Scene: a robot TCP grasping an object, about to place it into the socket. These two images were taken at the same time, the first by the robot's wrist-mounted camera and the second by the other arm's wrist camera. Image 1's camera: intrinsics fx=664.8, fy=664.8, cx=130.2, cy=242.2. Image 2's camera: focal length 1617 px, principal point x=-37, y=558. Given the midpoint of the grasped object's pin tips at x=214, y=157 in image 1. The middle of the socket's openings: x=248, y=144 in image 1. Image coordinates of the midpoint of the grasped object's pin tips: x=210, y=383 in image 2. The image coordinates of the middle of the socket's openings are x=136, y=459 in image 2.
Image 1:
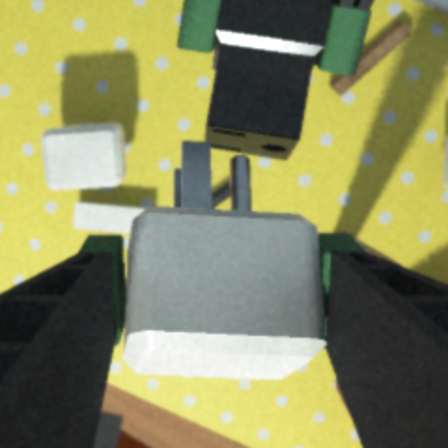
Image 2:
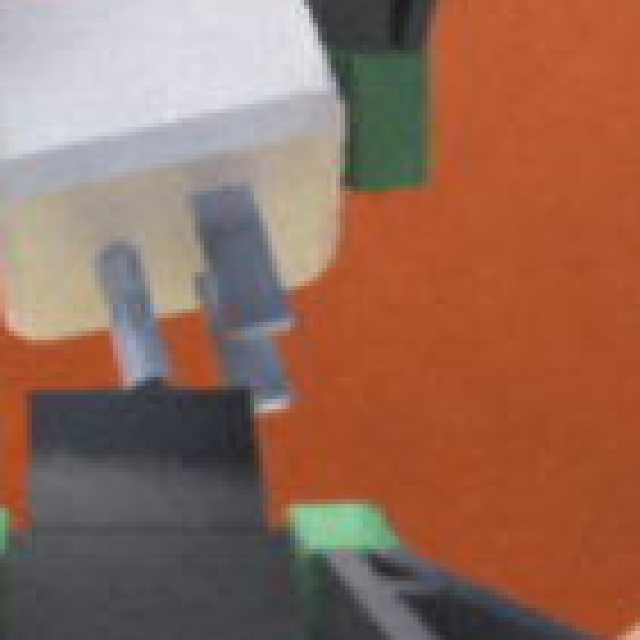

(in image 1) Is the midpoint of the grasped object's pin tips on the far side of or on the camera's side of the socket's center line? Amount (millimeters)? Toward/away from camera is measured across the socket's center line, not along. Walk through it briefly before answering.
Image 1: tip at x=214, y=157, socket at x=248, y=144
Image 2: tip at x=210, y=383, socket at x=136, y=459
Let g be the gap along the axis, d the offset away from image 1's camera, and s the offset to the right in image 1
s ≈ -7.3 mm
In image 1 it looks 4.0 mm out along the axis: 0.96 g + 0.28 d + 0.01 s = 4.0
In image 2 it looks 7.1 mm out along the axis: 0.66 g - 0.75 d + 0.06 s = 7.1
Solving: g = 5.7 mm, d = -5.0 mm
Final answer: Camera's side, 5.0 mm
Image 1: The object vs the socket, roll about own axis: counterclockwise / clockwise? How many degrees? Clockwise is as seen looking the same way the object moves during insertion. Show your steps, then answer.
Across its tip, its midline runs from x=178, y=155 to x=249, y=159
Matched to the socket, that would run from x=177, y=157 to x=250, y=157
So it's rolled about 7° clockwise
Final answer: Clockwise, 7°
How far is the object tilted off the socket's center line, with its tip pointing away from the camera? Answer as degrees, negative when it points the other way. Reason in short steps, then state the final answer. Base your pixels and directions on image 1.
If it were straight, the object would be seen about 75° from end-on
It's seen about 61° from end-on
Its tail end leans 75 - 61 = 14° towards the camera, so its tip points away from the camera
Final answer: +14
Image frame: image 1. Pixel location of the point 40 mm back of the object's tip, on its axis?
x=217, y=329
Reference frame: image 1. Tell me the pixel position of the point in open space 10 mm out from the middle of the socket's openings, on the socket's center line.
x=241, y=185
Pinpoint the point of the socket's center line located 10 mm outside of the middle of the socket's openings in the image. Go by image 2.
x=133, y=395
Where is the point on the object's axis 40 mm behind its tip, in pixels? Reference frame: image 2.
x=129, y=99
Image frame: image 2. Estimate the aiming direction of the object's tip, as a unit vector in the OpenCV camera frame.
[0.15, 0.85, -0.51]
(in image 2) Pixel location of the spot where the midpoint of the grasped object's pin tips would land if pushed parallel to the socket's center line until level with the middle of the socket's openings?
x=214, y=420
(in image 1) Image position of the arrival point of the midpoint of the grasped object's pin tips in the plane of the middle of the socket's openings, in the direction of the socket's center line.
x=218, y=133
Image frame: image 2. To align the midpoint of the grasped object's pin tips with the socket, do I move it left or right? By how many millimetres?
Left, 7.8 mm
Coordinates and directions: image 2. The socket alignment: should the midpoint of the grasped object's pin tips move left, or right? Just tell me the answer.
Left
